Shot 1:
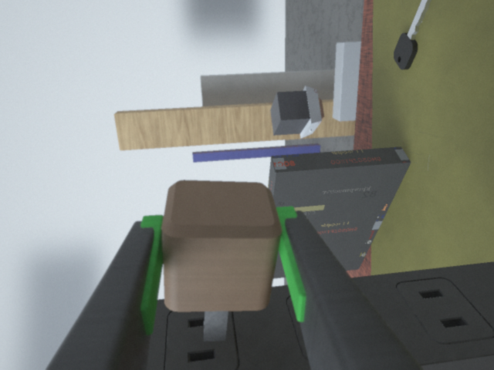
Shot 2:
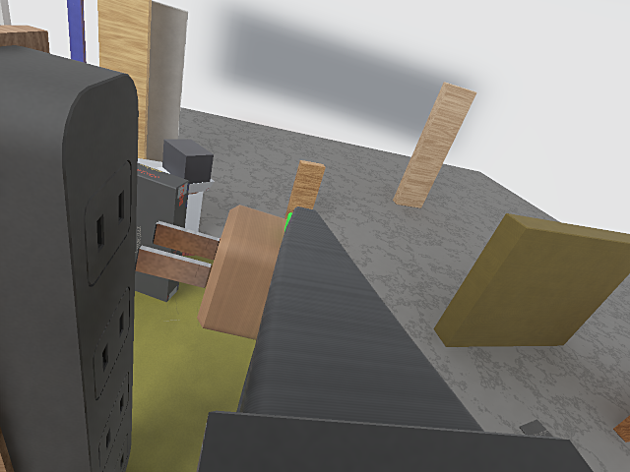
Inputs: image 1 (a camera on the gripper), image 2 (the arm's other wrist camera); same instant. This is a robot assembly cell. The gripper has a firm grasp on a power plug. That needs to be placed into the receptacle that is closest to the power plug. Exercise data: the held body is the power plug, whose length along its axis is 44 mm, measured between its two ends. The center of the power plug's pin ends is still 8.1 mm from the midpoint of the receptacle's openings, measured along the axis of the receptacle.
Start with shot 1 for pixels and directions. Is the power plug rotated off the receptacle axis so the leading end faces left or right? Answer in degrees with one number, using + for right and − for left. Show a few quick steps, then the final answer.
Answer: Leading end at [213, 321]
30 mm back along its center line: [219, 246]
If it were straight, that would be at [207, 243]
The difference has a component of 11.1 px right
At about 3.79 px/mm, that's 11.1 / 3.79 = 2.9 mm
Its tail end leans asin(2.9 / 30) = 6° that way, so its leading end points left
So: -6

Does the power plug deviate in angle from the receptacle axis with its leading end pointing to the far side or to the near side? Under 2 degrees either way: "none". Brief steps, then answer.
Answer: If it were straight, the power plug would be seen about 41° from end-on
It's seen about 38° from end-on
Its tail end leans 41 - 38 = 3° to the near side, so its leading end points to the far side
So: far side

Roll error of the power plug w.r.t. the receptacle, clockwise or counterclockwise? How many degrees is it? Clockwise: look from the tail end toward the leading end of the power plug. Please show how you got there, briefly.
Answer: Across its leading end, its midline runs from [203, 321] to [224, 321]
Matched to the receptacle, that would run from [203, 321] to [224, 320]
So it's rolled about 2° clockwise
So: clockwise, 2 degrees

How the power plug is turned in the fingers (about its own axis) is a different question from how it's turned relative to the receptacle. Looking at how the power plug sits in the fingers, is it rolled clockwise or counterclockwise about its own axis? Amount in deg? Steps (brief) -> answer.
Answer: Across its leading end, its midline runs from [203, 321] to [224, 321]
Square in the fingers, that would run from [203, 321] to [224, 321]
So it's rolled about 0°
So: 0 degrees

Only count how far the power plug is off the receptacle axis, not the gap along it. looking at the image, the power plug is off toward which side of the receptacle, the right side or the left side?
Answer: the right side

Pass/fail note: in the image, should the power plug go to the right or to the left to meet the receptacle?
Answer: To the left
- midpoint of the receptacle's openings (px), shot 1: [201, 337]
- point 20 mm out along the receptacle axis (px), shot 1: [195, 291]
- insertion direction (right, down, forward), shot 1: [0.01, 0.88, 0.48]
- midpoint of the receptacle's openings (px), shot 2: [111, 219]
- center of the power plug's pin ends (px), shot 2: [146, 244]
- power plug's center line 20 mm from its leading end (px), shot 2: [227, 265]
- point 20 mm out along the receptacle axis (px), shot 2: [199, 234]
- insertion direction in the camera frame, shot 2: [-0.96, -0.17, -0.23]
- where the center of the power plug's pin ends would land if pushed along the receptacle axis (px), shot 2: [110, 238]
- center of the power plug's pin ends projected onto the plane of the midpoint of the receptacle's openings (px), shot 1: [215, 339]

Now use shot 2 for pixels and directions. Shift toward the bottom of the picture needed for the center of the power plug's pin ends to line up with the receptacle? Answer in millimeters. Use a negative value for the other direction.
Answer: -4.4
